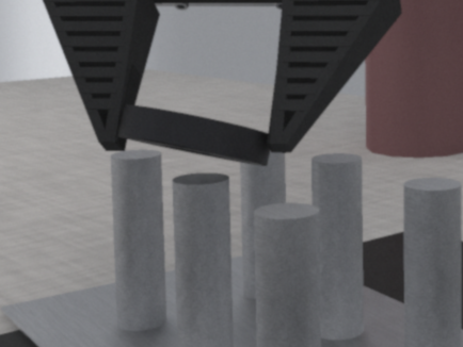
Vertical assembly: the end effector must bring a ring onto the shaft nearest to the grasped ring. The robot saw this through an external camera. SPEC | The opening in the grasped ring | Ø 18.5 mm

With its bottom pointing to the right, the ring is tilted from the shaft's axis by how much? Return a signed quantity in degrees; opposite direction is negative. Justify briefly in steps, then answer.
Bottom at (193, 151)
10 mm back along its center line: (201, 117)
If it were straight, that would be at (192, 117)
The difference has a component of 8.6 px to the right
At about 3.54 px/mm, that's 8.6 / 3.54 = 2.4 mm
Its top leans asin(2.4 / 10) = 14° that way, so its bottom points to the left
Answer: -14

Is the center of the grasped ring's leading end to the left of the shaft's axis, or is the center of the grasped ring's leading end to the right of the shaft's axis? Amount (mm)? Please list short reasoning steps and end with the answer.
Bottom at (193, 151), shaft at (200, 178)
Gap along the axis ≈ 7.9 mm
Pushed straight on, it lands at (194, 178)
Its miss has a component of 6.7 px to the left
Scale that way ≈ 3.53 px/mm
Offset = 6.7 / 3.53 = 1.9 mm
Answer: 1.9 mm left

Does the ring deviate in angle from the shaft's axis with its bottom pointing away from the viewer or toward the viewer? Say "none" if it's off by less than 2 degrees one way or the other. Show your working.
If it were straight, the ring would be seen about 79° from end-on
It's seen about 91° from end-on
Its top leans 91 - 79 = 12° away from the viewer, so its bottom points toward the viewer
Answer: Toward

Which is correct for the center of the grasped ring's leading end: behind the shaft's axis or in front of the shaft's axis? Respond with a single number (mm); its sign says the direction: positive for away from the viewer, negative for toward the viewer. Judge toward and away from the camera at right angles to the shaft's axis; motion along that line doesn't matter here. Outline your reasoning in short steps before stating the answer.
Bottom at (193, 151), shaft at (200, 178)
Gap along the axis ≈ 7.9 mm
Pushed straight on, it lands at (194, 178)
Its miss has a component of 0.5 px away from the viewer
Scale that way ≈ 0.73 px/mm
Offset = 0.5 / 0.73 = 0.7 mm
Answer: 0.7
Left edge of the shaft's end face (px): (172, 180)
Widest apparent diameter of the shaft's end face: 57 px
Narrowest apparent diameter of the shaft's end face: 12 px
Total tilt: 18 degrees
